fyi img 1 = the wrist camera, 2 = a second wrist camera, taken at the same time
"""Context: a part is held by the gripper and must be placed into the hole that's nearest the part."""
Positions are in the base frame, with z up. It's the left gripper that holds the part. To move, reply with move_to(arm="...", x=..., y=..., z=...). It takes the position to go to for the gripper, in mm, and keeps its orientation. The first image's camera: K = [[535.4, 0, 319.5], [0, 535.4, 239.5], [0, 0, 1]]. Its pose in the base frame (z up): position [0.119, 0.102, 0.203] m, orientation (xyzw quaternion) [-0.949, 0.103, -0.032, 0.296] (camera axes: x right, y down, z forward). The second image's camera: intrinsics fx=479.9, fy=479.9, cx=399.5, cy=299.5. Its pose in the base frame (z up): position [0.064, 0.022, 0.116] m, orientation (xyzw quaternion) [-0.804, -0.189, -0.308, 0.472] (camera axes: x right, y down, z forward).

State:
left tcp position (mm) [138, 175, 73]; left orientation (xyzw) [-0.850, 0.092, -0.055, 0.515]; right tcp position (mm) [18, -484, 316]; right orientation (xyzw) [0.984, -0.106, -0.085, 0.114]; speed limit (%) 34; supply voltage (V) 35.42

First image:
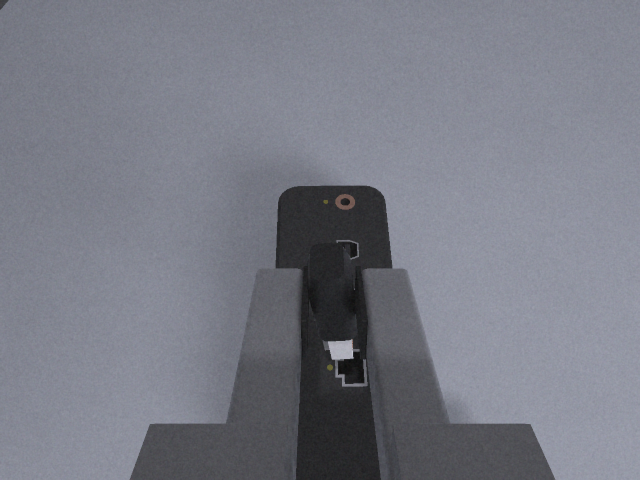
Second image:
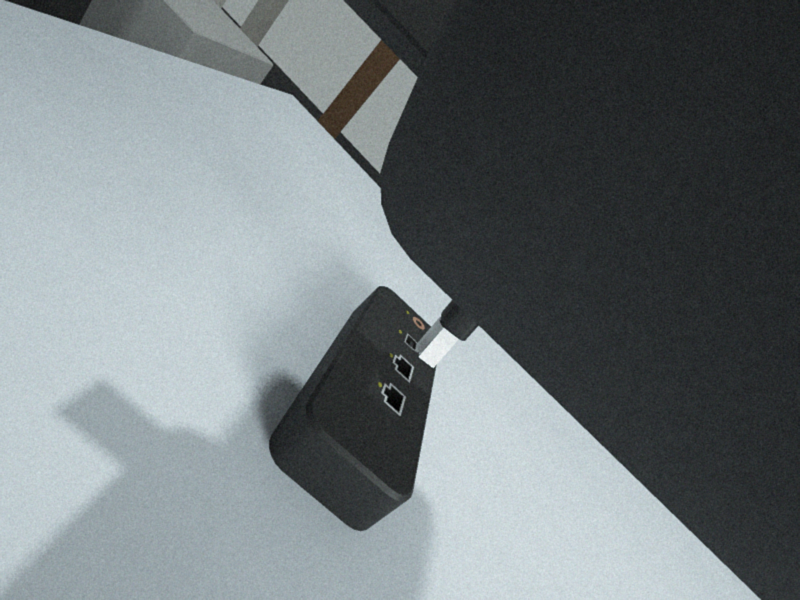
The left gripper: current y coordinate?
175 mm
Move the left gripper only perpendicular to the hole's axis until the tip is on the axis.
move_to(arm="left", x=143, y=175, z=73)
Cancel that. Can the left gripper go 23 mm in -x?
move_to(arm="left", x=115, y=175, z=73)
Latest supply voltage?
35.42 V
